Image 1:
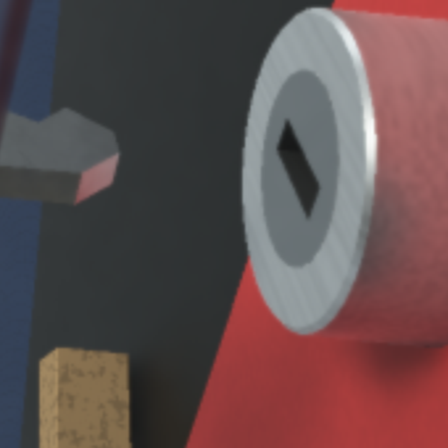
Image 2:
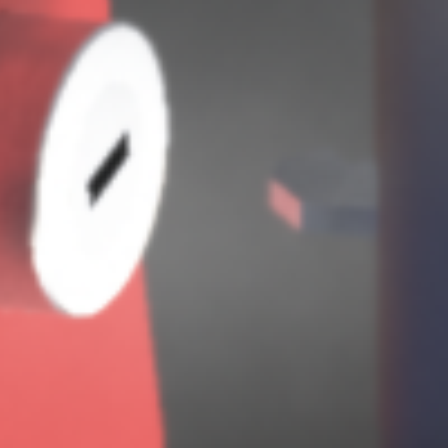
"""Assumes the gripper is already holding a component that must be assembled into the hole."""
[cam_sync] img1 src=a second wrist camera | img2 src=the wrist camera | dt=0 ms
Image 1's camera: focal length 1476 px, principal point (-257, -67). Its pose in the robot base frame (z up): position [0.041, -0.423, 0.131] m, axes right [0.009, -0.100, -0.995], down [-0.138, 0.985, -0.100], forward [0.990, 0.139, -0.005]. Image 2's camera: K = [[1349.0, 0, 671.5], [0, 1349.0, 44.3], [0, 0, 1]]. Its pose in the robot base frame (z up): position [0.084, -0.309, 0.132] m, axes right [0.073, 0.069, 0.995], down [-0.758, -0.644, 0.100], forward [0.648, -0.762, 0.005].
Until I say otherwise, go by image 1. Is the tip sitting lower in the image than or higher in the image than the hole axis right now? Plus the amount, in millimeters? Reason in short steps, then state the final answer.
Tip at (112, 157), hole at (298, 167)
Gap along the axis ≈ 13.0 mm
Pushed straight in, it lands at (297, 176)
Its miss has a component of 8.5 px toward the bottom of the picture
Scale that way ≈ 14.43 px/mm
Offset = 8.5 / 14.43 = 0.6 mm
Answer: Lower, 0.6 mm
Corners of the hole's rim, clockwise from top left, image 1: (287, 116), (321, 187), (309, 221), (276, 149)
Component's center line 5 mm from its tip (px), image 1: (41, 151)
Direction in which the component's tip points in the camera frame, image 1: [1.00, 0.09, 0.00]
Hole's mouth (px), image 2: (108, 168)
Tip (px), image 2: (275, 183)
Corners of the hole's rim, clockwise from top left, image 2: (127, 124), (131, 155), (88, 215), (84, 182)
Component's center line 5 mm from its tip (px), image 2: (340, 189)
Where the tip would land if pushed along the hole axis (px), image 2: (105, 166)

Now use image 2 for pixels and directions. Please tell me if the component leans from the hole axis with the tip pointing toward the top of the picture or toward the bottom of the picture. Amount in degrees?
Down, 1°
